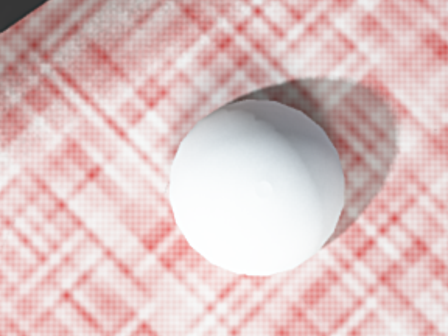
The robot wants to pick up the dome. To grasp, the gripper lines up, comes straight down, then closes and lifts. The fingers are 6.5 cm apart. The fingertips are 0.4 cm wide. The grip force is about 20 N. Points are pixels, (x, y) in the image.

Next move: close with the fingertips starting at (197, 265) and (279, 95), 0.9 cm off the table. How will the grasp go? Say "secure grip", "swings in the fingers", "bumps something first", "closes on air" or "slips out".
secure grip
